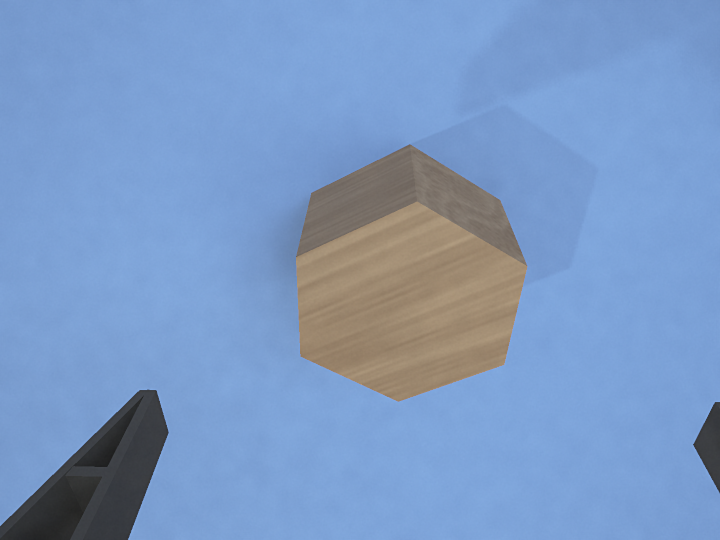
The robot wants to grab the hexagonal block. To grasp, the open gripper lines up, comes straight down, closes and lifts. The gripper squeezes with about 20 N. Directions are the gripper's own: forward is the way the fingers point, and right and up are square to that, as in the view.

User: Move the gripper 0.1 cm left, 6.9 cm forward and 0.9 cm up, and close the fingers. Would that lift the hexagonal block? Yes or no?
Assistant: No

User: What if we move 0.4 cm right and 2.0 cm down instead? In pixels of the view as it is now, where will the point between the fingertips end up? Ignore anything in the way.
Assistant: (442, 488)

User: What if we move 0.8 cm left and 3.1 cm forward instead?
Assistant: (382, 306)

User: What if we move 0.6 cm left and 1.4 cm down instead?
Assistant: (393, 468)

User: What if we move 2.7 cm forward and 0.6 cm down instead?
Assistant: (418, 342)

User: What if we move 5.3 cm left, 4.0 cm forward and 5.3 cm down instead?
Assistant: (224, 431)

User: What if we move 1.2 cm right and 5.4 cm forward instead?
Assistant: (458, 252)

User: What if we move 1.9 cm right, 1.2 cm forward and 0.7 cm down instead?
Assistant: (518, 397)
